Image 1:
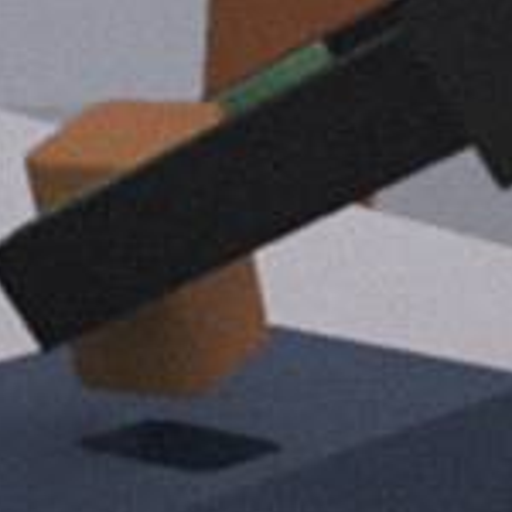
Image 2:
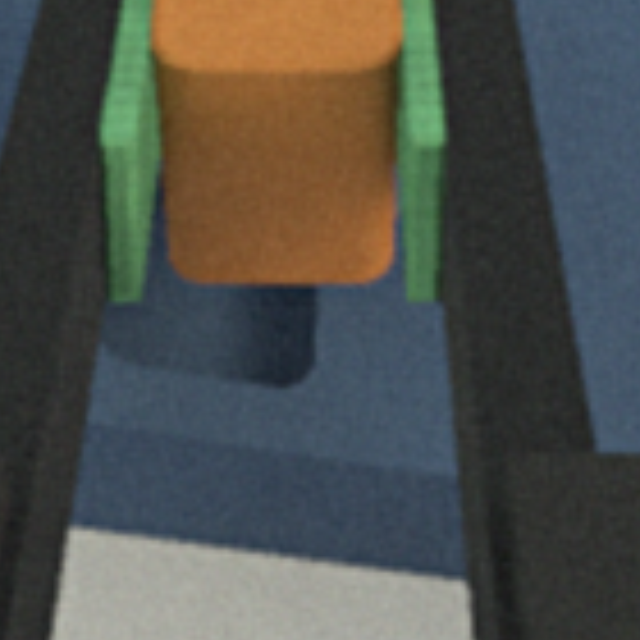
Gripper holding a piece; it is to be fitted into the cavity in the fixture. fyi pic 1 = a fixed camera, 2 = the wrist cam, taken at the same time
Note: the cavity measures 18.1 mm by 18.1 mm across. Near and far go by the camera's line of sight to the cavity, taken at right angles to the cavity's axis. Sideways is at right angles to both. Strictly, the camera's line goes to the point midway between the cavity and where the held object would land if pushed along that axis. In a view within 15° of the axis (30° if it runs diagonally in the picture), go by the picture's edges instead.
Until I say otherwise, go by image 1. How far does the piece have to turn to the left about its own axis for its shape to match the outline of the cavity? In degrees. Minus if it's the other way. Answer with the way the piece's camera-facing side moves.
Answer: 0.0
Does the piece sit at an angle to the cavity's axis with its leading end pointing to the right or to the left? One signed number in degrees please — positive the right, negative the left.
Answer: +14.4
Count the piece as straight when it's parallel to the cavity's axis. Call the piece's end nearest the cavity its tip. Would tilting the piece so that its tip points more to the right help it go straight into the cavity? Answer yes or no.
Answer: no
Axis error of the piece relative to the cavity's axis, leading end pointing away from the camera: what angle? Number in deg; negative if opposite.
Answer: +12.6
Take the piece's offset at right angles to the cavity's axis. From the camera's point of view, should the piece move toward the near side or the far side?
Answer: Toward the near side.
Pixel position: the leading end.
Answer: (174, 358)
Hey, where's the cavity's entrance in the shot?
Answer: (180, 445)
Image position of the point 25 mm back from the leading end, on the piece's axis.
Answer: (127, 147)
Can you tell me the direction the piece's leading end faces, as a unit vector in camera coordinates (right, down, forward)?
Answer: [0.16, 0.84, 0.52]
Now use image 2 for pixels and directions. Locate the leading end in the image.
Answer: (281, 195)
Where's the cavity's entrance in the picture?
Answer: (210, 274)
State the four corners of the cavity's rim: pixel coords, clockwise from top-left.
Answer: (109, 159), (318, 196), (315, 393), (93, 359)
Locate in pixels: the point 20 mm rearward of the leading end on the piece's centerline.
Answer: (278, 33)
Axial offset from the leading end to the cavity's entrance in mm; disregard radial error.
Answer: 8.6 mm
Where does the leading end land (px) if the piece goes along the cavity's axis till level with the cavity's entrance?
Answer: (250, 245)
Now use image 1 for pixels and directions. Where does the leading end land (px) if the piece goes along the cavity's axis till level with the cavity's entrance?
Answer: (170, 434)
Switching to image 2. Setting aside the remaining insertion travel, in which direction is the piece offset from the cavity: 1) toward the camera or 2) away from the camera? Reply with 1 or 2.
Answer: 2
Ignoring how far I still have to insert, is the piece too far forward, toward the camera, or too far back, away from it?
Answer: It's too far back.
